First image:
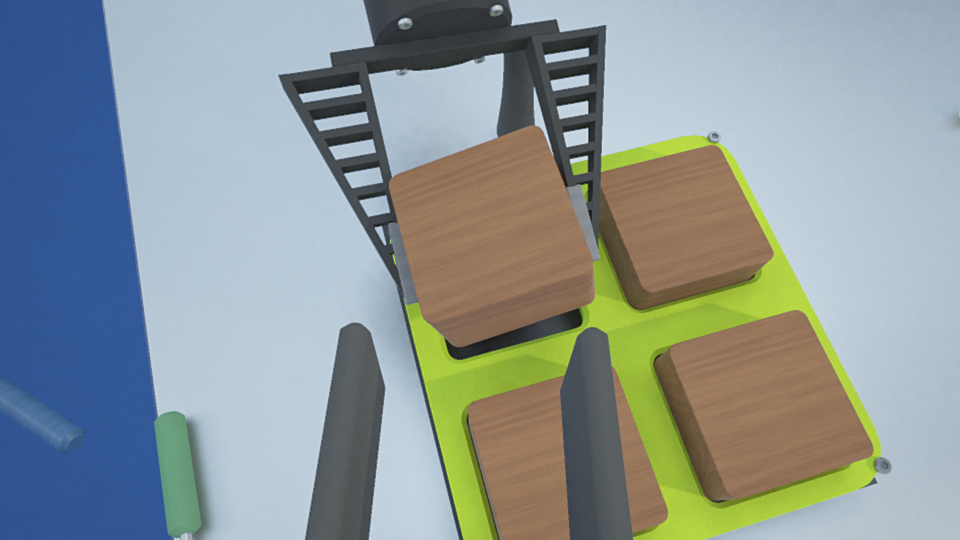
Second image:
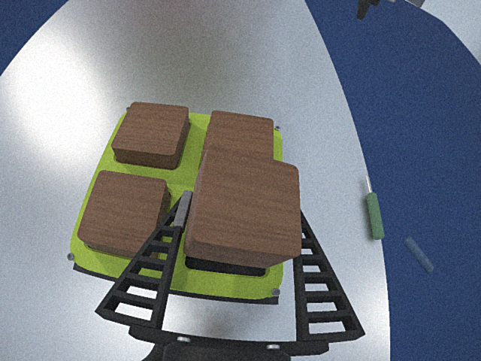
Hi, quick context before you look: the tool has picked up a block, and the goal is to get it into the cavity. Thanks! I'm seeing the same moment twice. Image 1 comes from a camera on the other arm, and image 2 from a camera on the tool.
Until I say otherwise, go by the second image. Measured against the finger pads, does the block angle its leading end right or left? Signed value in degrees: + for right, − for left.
-17
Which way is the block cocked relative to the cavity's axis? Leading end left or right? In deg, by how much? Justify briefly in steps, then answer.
Leading end at [232, 220]
30 mm back along its center line: [248, 203]
If it were straight, that would be at [237, 201]
The difference has a component of 10.9 px right
At about 1.78 px/mm, that's 10.9 / 1.78 = 6.1 mm
Its tail end leans asin(6.1 / 30) = 12° that way, so its leading end points left
=> Left, 12°
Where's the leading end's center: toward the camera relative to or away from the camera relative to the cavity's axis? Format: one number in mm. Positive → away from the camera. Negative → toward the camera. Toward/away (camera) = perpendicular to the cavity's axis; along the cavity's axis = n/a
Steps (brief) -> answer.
The second image: leading end at [232, 220], cavity at [229, 233]
The first image: leading end at [502, 258], cavity at [499, 277]
Let g be the gap along the axis, d the offset away from the second image's camera, and s the offset to the right in the second image
s ≈ -0.1 mm
In the second image it looks 9.2 mm out along the axis: 0.33 g + 0.95 d = 9.2
In the first image it looks 7.9 mm out along the axis: 0.37 g - 0.91 d - 0.21 s = 7.9
Solving: g = 24.3 mm, d = 1.2 mm
=> 1.2
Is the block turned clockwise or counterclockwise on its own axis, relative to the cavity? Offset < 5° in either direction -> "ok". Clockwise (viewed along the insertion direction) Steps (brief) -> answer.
Across its leading end, its midline runs from [189, 211] to [272, 228]
Matched to the cavity, that would run from [189, 211] to [272, 228]
So it's rolled about 0°
=> ok
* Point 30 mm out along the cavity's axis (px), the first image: [502, 249]
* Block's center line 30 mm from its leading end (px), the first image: [488, 229]
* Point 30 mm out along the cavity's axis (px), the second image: [233, 219]
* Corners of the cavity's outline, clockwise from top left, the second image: [195, 193], [269, 203], [266, 276], [183, 267]
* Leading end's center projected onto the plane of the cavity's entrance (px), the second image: [229, 232]
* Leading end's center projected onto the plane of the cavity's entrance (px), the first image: [500, 280]
